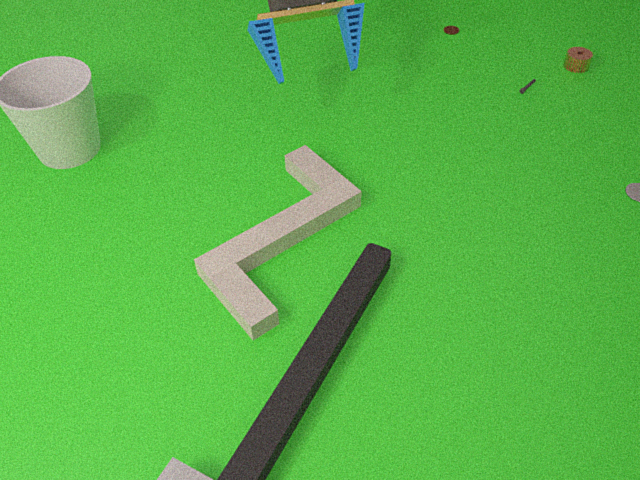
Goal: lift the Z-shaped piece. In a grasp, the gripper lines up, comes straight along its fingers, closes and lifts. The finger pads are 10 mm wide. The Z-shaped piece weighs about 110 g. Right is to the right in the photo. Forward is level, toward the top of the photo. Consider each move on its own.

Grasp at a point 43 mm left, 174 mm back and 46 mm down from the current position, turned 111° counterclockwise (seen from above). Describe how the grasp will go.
It's held firmly, and lifts cleanly.

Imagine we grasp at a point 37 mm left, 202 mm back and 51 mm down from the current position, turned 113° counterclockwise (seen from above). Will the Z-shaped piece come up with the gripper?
No.

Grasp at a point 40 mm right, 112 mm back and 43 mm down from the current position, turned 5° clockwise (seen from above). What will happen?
A finger hits the Z-shaped piece on the way in.

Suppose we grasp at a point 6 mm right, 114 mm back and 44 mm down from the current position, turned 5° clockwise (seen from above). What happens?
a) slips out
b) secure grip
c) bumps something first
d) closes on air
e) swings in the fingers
e

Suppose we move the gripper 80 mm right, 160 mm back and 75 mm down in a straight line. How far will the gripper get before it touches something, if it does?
About 90 mm

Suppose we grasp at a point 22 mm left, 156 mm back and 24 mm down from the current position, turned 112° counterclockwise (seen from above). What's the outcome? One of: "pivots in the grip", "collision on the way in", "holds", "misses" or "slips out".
misses
